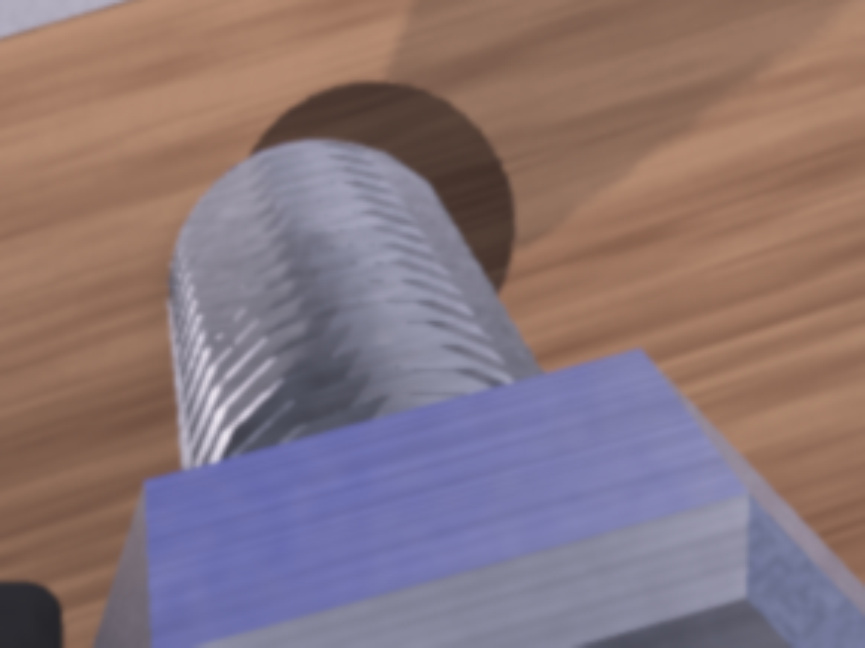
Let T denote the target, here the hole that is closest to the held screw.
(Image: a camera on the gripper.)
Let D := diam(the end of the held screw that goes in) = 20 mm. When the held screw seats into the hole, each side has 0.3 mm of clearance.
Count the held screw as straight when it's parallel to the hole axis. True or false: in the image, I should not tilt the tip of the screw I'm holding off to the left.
True
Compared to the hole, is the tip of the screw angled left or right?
Left.
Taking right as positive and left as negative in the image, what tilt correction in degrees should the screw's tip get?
5°
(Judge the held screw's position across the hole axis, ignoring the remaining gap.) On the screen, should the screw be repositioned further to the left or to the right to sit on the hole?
It should be repositioned further to the right.
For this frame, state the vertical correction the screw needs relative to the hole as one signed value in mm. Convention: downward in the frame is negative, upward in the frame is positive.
+3 mm
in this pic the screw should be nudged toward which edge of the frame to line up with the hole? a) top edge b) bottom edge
a
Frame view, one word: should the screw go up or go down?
up
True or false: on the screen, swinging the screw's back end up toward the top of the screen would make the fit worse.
False
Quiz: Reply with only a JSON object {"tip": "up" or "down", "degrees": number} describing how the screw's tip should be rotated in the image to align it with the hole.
{"tip": "down", "degrees": 15}
